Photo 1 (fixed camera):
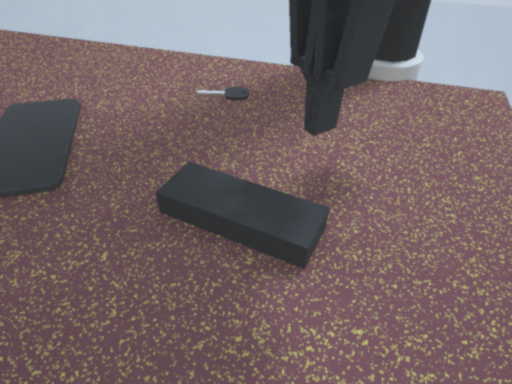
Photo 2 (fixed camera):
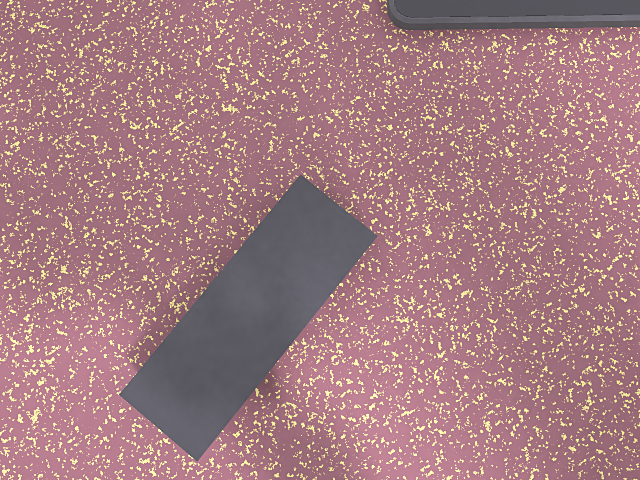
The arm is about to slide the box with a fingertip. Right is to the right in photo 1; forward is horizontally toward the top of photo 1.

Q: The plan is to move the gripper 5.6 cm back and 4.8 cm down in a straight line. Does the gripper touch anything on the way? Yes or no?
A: Yes
